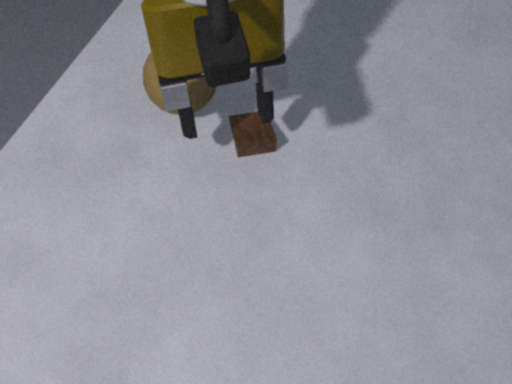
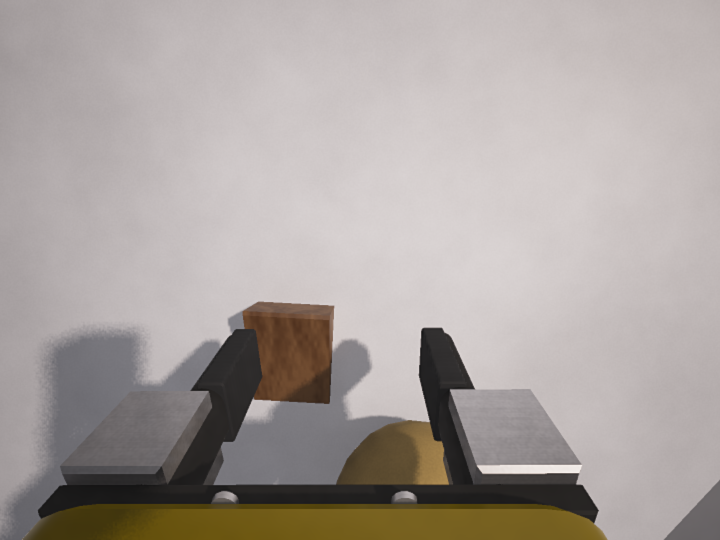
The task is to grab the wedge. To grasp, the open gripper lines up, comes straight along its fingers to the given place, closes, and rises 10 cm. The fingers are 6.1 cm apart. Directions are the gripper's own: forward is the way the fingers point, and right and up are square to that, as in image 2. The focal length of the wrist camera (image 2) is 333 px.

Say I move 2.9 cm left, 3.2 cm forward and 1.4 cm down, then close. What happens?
It's held firmly, and lifts cleanly.
